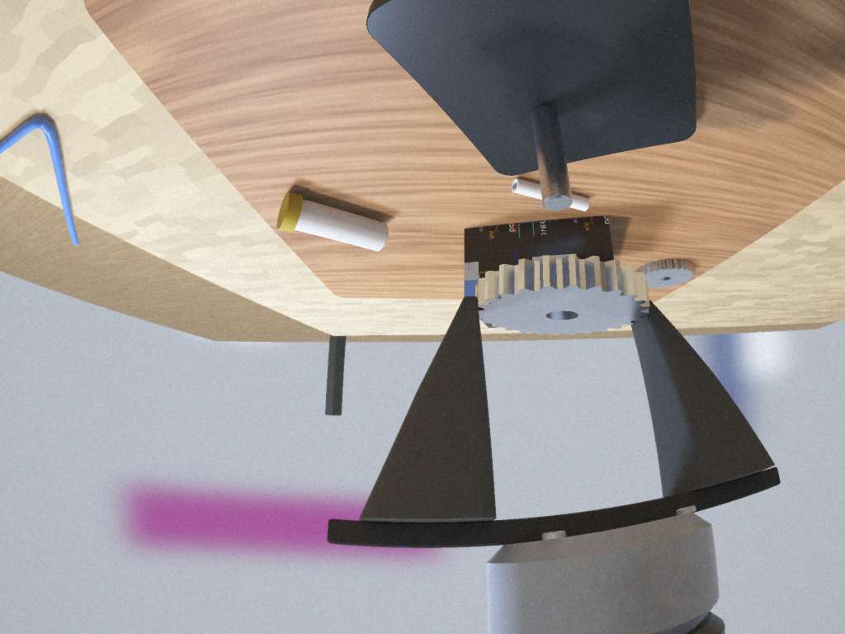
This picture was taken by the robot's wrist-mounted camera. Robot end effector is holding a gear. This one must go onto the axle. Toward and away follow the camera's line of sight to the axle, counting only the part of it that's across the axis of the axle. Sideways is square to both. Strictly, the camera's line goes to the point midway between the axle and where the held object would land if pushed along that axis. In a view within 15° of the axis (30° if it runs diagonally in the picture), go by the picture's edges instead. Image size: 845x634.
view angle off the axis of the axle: 61°
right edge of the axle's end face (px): (570,203)
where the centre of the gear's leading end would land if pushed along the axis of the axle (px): (554,212)
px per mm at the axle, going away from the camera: 1.4
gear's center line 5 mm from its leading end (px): (562,305)
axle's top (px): (557,204)
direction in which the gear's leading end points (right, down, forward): [0.08, -0.96, 0.26]
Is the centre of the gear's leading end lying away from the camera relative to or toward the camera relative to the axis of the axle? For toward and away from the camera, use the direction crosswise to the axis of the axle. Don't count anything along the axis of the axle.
away
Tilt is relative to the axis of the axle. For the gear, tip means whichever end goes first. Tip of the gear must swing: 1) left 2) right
1
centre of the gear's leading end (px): (561,290)
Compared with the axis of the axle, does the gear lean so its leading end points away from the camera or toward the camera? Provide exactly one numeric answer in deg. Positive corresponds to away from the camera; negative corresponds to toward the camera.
+2
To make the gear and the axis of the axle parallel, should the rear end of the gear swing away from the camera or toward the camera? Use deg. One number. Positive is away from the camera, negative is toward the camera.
+2
